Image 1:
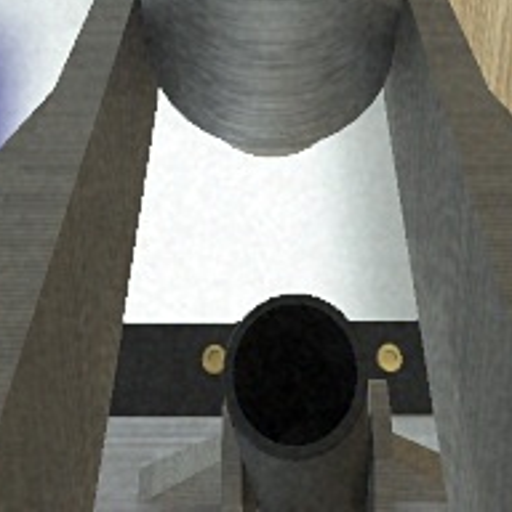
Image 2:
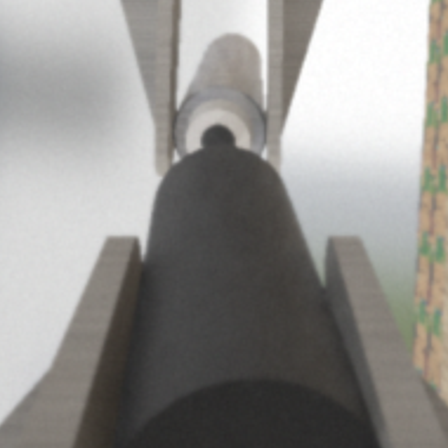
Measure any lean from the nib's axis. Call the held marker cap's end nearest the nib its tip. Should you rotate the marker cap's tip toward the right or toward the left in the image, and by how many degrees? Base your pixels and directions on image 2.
Toward the right, 4°
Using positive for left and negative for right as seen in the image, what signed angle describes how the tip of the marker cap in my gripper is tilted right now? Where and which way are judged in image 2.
4°
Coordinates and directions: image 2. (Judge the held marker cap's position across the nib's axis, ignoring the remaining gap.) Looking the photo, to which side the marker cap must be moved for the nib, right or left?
Left
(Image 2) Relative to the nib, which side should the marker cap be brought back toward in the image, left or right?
Left
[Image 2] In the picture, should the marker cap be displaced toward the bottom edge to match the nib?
Yes
